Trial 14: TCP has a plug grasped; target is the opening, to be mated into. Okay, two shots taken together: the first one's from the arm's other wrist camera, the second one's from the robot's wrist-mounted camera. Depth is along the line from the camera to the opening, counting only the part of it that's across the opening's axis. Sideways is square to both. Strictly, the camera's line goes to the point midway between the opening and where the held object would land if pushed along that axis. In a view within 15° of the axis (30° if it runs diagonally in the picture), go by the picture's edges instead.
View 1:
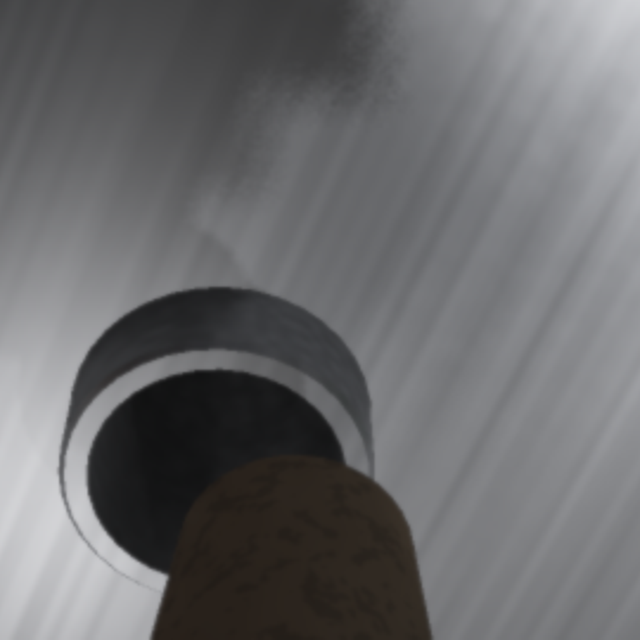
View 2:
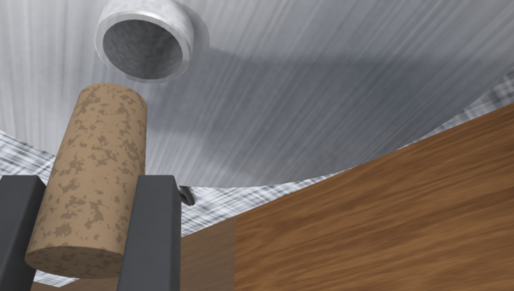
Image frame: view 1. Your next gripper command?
Swing the plug's tail end 3° to the far side, pivoting on its tip. Shift the plug 4.8 mm left and 3.6 mm to the far side. Then push it straight in.
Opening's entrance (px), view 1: x=216, y=479
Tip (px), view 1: x=296, y=556
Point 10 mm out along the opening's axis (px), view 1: x=210, y=588
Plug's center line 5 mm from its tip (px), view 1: x=293, y=615
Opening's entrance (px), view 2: x=143, y=51
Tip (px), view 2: x=113, y=104
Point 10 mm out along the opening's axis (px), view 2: x=135, y=86
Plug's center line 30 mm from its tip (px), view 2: x=85, y=251
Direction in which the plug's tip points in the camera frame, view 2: [-0.03, -0.84, 0.54]
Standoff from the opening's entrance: 11.5 mm
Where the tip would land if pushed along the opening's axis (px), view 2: x=124, y=64
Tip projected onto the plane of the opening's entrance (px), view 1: x=295, y=432
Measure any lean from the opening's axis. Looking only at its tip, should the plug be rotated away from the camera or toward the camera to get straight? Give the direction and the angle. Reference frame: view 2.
Away from the camera, 2°
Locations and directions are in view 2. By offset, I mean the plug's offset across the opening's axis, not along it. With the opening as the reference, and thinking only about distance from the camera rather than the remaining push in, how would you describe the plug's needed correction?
Closer to the camera
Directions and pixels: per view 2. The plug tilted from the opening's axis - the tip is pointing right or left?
Left
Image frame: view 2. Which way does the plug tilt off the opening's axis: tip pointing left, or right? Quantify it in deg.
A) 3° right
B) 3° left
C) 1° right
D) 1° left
B
